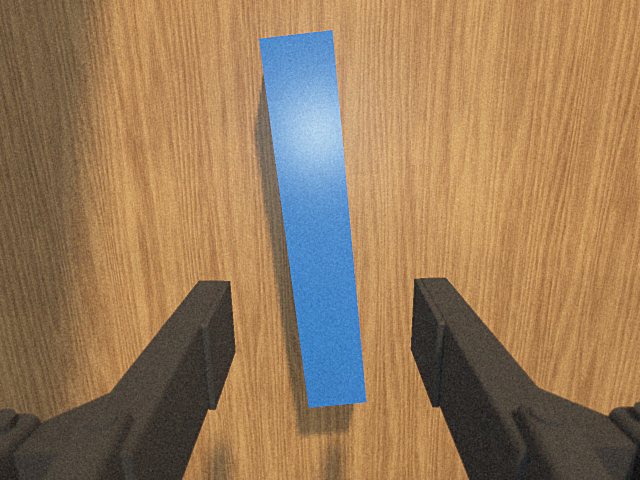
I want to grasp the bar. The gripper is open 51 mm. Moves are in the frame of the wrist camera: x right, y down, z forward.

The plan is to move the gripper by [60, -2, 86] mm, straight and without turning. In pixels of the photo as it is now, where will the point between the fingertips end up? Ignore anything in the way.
[446, 280]

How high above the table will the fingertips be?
7 mm

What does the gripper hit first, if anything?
The bar

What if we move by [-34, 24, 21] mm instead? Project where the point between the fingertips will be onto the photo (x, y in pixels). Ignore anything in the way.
[220, 377]

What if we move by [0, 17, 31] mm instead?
[322, 348]

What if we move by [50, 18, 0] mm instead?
[499, 379]

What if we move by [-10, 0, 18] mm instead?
[292, 306]

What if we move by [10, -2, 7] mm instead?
[356, 303]

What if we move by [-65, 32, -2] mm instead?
[90, 431]

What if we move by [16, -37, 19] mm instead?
[372, 192]

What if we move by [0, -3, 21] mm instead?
[322, 297]
